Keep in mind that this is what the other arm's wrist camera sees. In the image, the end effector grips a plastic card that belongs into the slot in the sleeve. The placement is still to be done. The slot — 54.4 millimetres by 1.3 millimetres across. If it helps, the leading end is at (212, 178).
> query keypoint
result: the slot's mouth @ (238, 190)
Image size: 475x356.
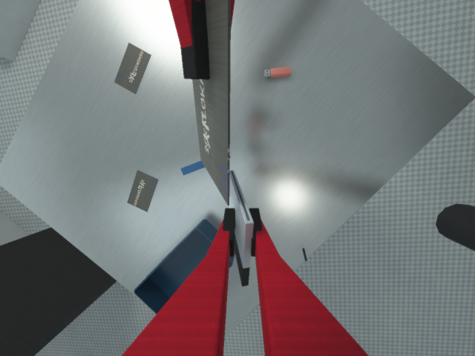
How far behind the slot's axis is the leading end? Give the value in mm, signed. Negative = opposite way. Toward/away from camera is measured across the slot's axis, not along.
9.9
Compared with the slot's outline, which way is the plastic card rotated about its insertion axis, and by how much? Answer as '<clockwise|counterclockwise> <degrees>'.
counterclockwise 15
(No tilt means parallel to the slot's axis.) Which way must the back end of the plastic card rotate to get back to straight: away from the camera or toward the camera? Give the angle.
Away from the camera, 7°
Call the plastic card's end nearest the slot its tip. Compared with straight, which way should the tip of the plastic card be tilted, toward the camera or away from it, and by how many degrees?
Toward the camera, 7°
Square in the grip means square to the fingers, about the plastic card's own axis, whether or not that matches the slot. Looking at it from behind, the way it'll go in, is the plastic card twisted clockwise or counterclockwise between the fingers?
clockwise
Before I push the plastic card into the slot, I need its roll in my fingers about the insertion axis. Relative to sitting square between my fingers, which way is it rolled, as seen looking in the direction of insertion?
Clockwise
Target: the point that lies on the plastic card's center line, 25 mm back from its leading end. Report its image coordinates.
(210, 143)
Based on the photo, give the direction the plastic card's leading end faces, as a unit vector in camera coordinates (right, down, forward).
[-0.04, 0.81, 0.58]
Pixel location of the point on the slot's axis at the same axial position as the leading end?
(238, 186)
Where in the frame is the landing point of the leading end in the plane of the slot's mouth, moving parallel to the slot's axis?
(212, 182)
